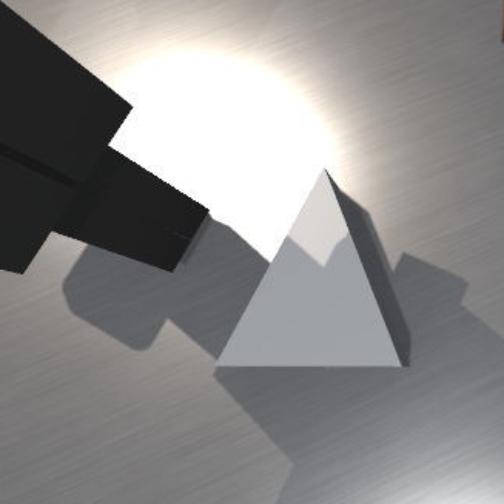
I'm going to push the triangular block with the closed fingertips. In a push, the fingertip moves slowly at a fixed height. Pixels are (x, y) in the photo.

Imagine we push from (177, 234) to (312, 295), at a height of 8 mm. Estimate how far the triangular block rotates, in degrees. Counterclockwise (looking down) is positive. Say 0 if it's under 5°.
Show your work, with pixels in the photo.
In the photo, it goes mostly right.
The center of mass is at (323, 300).
The push's line passes through the center of mass.
Pushing right, through the center of mass, slides it with almost no turn.
Answer: 0
